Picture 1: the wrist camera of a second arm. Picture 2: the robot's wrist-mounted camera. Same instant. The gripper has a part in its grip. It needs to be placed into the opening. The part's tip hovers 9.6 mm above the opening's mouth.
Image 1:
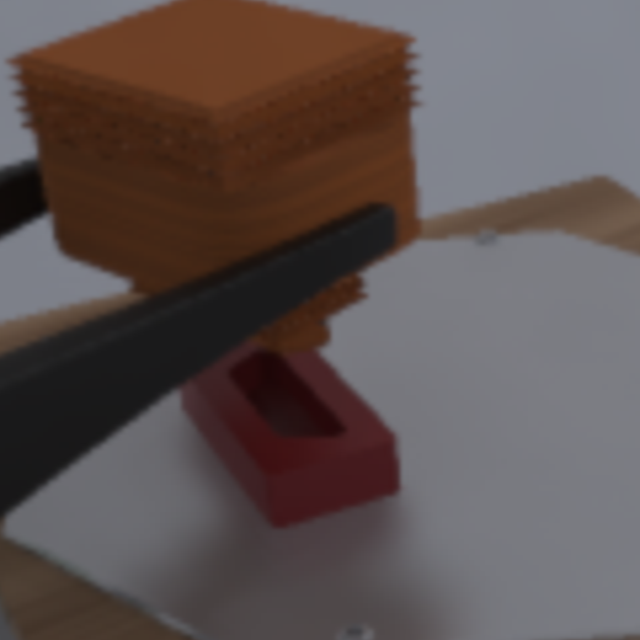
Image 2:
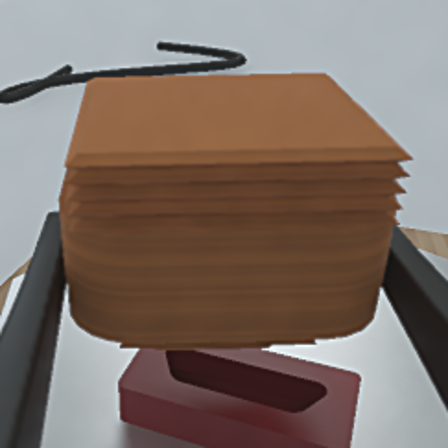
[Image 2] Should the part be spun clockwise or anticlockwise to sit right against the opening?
clockwise
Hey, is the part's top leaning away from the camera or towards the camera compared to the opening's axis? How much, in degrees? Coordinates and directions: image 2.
0 degrees
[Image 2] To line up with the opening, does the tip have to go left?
No
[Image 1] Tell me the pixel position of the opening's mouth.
[280, 395]
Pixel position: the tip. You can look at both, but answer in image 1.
[251, 329]
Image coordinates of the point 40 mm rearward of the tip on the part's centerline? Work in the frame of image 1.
[216, 85]
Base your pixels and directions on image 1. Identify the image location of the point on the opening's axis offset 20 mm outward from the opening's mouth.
[265, 281]
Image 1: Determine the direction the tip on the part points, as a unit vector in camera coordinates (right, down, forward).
[0.04, 0.85, 0.53]
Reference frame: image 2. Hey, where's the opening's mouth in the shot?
[239, 379]
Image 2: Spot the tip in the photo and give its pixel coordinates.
[211, 339]
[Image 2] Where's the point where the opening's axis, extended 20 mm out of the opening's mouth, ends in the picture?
[246, 297]
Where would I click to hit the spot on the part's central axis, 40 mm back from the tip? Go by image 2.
[219, 144]
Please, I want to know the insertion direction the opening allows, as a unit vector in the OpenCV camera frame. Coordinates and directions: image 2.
[0.02, 0.87, 0.49]
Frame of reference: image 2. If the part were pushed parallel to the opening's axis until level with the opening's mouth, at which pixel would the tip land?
[209, 376]
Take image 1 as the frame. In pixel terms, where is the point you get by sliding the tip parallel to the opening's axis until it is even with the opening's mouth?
[259, 382]
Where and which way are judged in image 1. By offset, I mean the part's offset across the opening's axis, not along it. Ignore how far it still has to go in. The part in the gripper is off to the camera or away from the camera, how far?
Away from the camera, 5 mm.
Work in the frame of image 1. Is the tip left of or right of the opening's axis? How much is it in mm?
Left, 3 mm
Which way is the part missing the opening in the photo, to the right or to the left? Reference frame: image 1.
It's missing it to the left.
